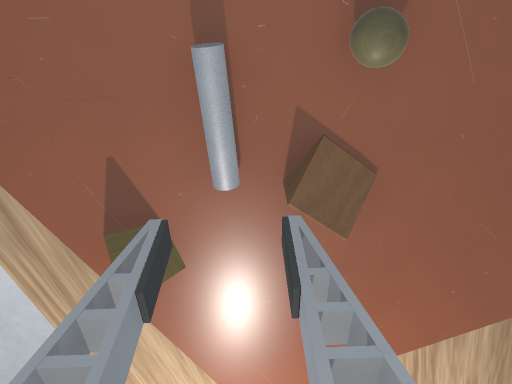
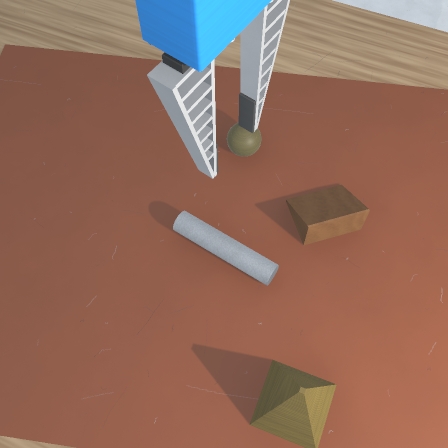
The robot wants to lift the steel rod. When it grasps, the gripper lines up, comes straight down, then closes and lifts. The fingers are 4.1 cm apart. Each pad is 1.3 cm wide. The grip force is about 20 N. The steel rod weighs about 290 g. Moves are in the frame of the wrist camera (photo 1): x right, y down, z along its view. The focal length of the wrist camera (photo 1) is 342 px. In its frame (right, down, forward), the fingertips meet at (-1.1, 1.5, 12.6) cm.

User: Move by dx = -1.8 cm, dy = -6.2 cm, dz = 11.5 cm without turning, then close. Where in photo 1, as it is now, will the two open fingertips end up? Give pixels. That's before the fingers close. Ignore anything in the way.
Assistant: (185, 125) and (243, 124)

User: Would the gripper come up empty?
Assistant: Yes
